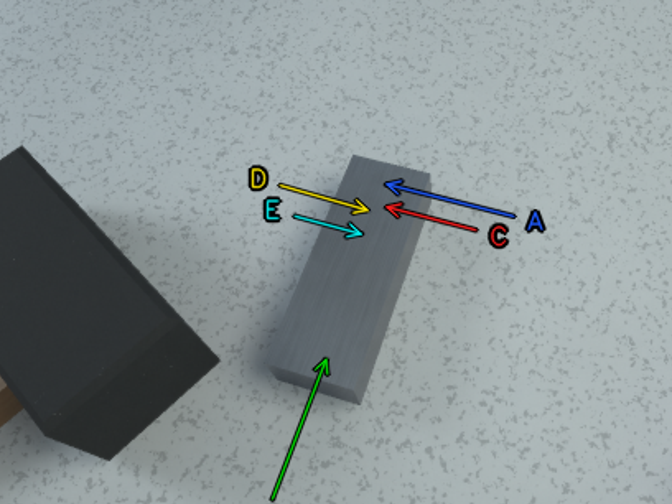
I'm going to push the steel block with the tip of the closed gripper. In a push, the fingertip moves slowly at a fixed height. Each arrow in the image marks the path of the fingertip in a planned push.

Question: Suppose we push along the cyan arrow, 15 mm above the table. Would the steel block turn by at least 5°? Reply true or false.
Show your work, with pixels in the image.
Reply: The push goes from [294, 216] to [360, 233].
In the image, it goes mostly right.
The center of mass is at [356, 273].
The push's line passes above the center of mass.
Pushing right, above the center of mass, turns it clockwise.
Answer: true
